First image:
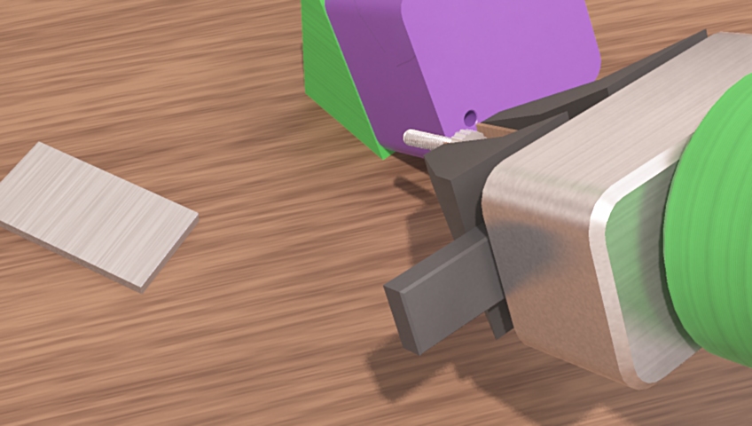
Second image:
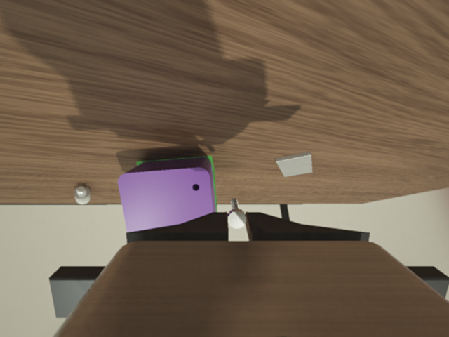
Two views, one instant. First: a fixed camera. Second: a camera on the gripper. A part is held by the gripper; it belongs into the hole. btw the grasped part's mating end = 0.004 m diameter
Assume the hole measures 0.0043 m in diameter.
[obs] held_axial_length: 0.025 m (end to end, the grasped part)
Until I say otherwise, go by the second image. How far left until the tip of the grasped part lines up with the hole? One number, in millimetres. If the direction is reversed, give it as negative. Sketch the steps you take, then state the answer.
Tip at (233, 201), hole at (195, 187)
Gap along the axis ≈ 6.0 mm
Pushed straight in, it lands at (233, 197)
Its miss has a component of 38.2 px right
Scale that way ≈ 1.57 px/mm
Offset = 38.2 / 1.57 = 24.3 mm
Answer: 24.3
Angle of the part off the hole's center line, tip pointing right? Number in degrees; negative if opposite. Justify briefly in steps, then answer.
Tip at (233, 201)
20 mm back along its center line: (236, 215)
If it were straight, that would be at (236, 215)
The difference has a component of 0.0 px left
At about 1.91 px/mm, that's 0.0 / 1.91 = 0.0 mm
Its back end leans asin(0.0 / 20) = 0° that way
Answer: 0
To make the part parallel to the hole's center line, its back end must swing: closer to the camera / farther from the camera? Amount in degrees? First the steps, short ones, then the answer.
Tip at (233, 201)
20 mm back along its center line: (236, 215)
If it were straight, that would be at (236, 215)
The difference has a component of 0.0 px closer to the camera
At about 1.78 px/mm, that's 0.0 / 1.78 = 0.0 mm
Its back end leans asin(0.0 / 20) = 0° that way
Answer: 0°
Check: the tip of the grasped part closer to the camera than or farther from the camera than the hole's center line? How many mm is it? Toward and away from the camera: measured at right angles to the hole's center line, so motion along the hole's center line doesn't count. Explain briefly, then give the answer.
The second image: tip at (233, 201), hole at (195, 187)
The first image: tip at (409, 137), hole at (470, 118)
Let g be the gap along the axis, d the offset away from the second image's camera, and s the offset to the right in the second image
s ≈ 24.3 mm
In the second image it looks 0.6 mm out along the axis: 0.33 g + 0.91 d - 0.24 s = 0.6
In the first image it looks -14.1 mm out along the axis: 0.65 g - 0.37 d - 0.67 s = -14.1
Solving: g = 6.1 mm, d = 4.9 mm
Answer: Farther, 4.9 mm
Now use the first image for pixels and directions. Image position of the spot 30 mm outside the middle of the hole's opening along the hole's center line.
(549, 133)
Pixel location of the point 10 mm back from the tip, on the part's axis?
(434, 142)
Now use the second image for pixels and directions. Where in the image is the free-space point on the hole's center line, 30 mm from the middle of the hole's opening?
(189, 206)
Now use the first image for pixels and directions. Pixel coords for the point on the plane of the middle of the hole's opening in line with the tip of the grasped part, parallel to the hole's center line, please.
(395, 133)
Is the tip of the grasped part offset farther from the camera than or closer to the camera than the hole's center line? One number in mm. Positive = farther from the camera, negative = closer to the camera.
-23.5
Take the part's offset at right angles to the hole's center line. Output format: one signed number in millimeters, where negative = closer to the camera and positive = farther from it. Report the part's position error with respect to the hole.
-23.5
